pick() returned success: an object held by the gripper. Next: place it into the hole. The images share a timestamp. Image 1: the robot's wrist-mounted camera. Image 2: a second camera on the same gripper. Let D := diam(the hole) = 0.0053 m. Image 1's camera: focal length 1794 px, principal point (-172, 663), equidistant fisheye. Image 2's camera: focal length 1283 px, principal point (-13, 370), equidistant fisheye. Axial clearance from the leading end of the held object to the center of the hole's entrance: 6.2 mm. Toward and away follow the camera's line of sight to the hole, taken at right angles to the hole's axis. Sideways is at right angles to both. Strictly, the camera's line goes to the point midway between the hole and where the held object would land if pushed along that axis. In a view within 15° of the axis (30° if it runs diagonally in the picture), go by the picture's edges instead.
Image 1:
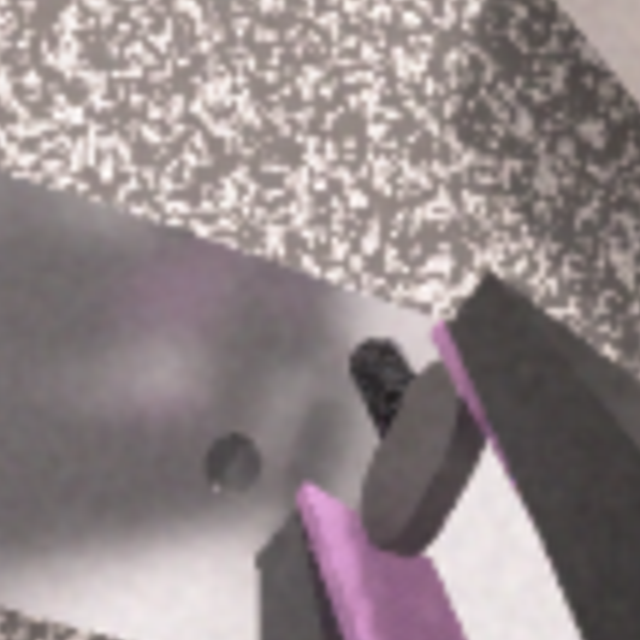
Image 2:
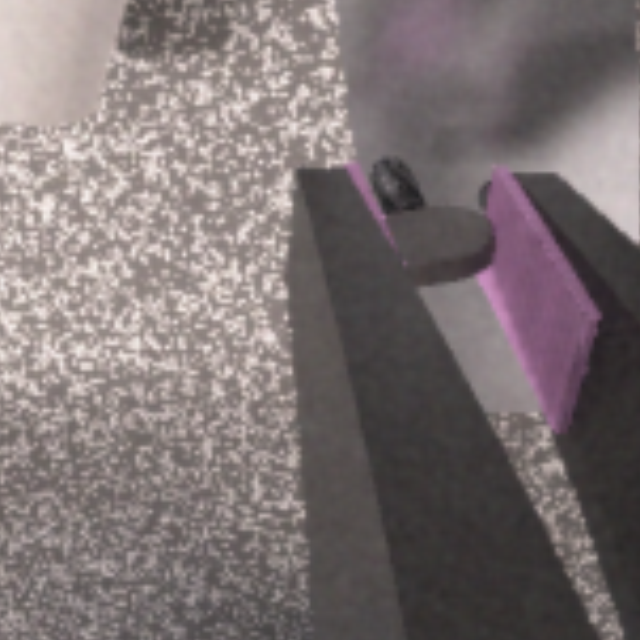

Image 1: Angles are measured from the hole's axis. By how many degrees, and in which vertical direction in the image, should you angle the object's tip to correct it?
18° down

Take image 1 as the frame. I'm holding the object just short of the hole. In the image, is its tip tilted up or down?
Up

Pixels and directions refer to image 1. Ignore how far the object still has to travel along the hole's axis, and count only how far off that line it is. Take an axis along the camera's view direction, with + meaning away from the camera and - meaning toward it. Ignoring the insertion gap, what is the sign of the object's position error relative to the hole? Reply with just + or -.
+
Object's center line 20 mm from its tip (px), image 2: (432, 263)
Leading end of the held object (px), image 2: (389, 174)
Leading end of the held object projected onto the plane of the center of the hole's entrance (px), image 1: (347, 348)
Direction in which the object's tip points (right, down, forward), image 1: [0.04, -0.59, 0.81]
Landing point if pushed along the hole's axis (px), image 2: (393, 152)
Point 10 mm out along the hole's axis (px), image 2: (497, 237)
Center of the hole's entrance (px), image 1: (233, 464)
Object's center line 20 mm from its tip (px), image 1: (436, 485)

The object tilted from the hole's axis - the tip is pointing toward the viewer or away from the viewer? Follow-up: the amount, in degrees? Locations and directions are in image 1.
0°

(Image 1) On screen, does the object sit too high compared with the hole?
Yes
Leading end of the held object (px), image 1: (376, 361)
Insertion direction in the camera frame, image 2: [0.35, -0.56, 0.75]
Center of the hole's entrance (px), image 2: (498, 198)

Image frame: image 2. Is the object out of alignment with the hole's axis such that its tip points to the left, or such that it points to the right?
Left
